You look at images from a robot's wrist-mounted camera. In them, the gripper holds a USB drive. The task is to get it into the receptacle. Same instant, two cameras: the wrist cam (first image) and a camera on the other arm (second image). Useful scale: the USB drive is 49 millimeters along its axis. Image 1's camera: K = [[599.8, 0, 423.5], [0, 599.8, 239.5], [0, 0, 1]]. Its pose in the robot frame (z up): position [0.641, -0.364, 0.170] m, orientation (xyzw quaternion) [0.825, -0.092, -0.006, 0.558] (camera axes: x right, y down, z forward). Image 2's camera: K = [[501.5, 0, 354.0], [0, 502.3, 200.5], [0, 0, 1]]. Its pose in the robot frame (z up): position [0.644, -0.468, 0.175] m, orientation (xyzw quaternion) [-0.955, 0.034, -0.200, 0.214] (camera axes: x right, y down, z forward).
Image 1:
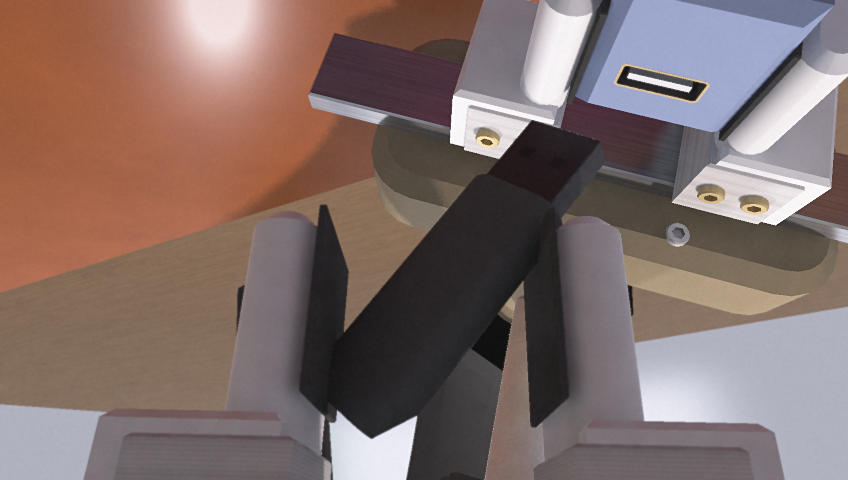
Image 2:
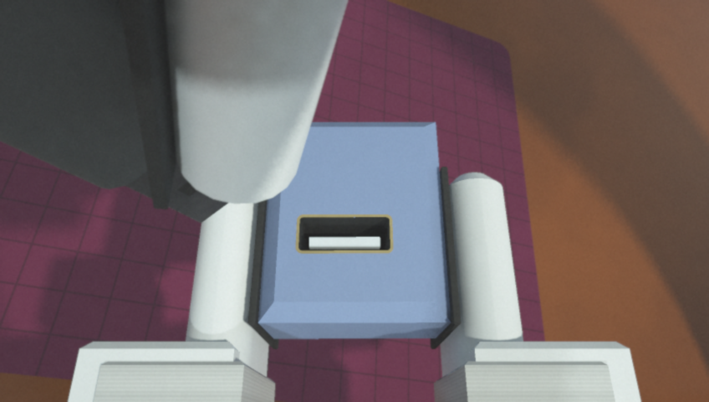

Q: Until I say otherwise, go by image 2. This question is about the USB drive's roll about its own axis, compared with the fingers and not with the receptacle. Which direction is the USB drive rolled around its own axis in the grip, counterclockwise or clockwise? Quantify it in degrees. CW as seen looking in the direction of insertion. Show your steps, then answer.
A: Across its tip, its midline runs from [195, 209] to [280, 147]
Square in the fingers, that would run from [193, 186] to [284, 169]
So it's rolled about 29° counterclockwise
So: 29° counterclockwise
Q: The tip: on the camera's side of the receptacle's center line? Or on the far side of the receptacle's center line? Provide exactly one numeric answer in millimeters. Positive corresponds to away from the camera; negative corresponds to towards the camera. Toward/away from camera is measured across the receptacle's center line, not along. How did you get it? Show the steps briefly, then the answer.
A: Image 2: tip at [237, 178], receptacle at [344, 233]
Image 1: tip at [568, 139], receptacle at [660, 83]
Let g be the gap along the axis, d the offset away from image 2's camera, and s the offset to the right in image 2
s ≈ -10.7 mm
In image 2 it looks 6.7 mm out along the axis: 0.34 g + 0.91 d + 0.22 s = 6.7
In image 1 it looks 8.9 mm out along the axis: 0.81 g - 0.59 d - 0.03 s = 8.9
Solving: g = 14.0 mm, d = 4.7 mm
So: 4.7
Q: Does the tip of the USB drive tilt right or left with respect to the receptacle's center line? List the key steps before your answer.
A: Tip at [237, 178]
20 mm back along its center line: [86, 76]
If it were straight, that would be at [180, 59]
The difference has a component of 102.1 px left
At about 13.69 px/mm, that's 102.1 / 13.69 = 7.5 mm
Its back end leans asin(7.5 / 20) = 22° that way, so its tip points right
So: Right
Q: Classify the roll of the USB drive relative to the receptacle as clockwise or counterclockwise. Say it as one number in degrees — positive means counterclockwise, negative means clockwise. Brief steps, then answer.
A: Across its tip, its midline runs from [195, 209] to [280, 147]
Matched to the receptacle, that would run from [193, 187] to [284, 169]
So it's rolled about 28° counterclockwise
So: 28
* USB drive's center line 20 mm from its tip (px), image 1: [485, 242]
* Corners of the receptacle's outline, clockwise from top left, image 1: [625, 64], [708, 84], [694, 101], [615, 83]
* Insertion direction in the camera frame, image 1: [0.28, -0.91, 0.31]
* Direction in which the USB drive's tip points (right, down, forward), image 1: [0.63, -0.75, 0.23]
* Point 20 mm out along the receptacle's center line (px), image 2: [340, 164]
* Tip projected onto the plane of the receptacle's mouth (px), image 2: [259, 223]
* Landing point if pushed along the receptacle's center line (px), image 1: [587, 60]
